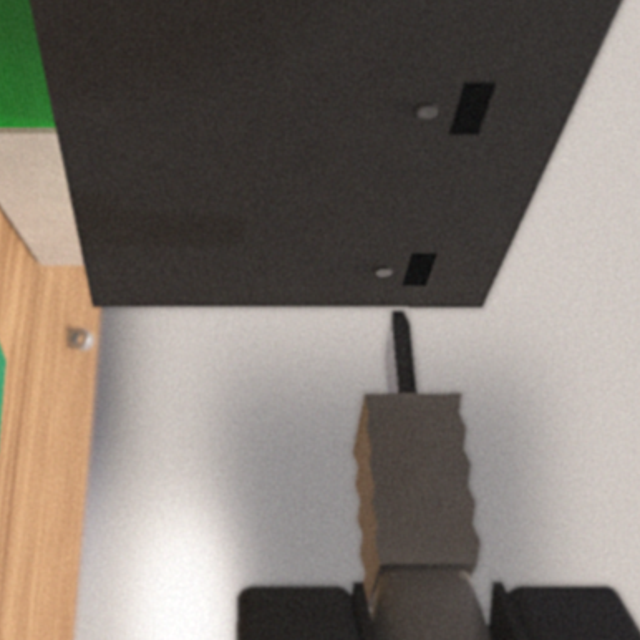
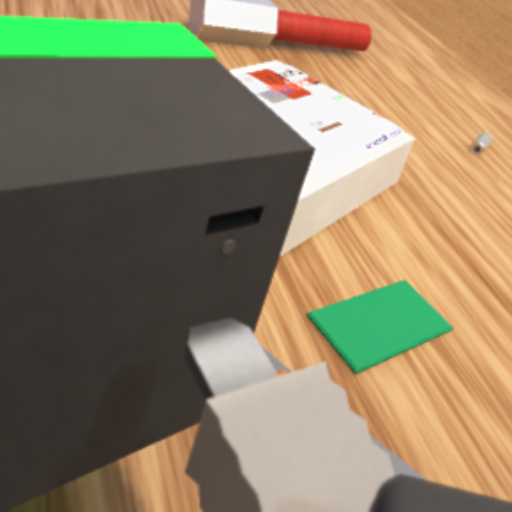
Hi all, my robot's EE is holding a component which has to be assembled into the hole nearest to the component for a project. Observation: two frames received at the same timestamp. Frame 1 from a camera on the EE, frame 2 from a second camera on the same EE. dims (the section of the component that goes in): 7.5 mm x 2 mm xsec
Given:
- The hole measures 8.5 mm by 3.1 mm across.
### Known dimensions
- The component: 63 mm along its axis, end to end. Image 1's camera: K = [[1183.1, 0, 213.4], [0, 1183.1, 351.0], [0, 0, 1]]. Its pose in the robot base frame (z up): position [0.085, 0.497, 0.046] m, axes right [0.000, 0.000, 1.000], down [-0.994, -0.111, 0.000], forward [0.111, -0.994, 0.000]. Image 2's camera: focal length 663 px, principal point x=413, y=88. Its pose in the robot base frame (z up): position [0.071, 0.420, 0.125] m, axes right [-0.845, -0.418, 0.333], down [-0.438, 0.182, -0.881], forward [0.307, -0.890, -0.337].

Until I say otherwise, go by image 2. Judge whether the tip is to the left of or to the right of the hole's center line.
left

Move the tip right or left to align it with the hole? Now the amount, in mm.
right, 10 mm

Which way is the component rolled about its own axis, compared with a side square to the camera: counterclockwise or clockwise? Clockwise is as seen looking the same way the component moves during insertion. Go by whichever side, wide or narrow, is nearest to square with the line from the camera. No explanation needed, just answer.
clockwise

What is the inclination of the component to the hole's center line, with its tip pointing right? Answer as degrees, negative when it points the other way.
5

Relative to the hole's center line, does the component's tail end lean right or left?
left

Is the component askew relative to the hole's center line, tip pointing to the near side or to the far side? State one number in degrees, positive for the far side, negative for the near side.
4

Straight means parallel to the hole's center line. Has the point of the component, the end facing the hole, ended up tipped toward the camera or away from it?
Away from it

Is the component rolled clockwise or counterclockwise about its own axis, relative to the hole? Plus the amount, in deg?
counterclockwise, 1 deg
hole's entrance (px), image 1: x=419, y=270
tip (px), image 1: x=395, y=322
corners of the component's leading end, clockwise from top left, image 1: x=391, y=310, x=404, y=310, x=398, y=334, x=386, y=334
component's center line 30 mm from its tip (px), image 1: x=419, y=577
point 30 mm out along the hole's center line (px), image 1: x=438, y=504
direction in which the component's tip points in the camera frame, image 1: [0.00, -0.86, 0.52]
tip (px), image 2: x=209, y=327
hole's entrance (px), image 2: x=235, y=220
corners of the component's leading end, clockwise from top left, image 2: x=190, y=327, x=230, y=317, x=228, y=326, x=187, y=336
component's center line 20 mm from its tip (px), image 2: x=290, y=473
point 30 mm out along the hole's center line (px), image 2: x=378, y=382
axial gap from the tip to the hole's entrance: 12 mm
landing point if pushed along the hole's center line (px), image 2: x=164, y=264
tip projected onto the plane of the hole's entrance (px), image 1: x=388, y=232
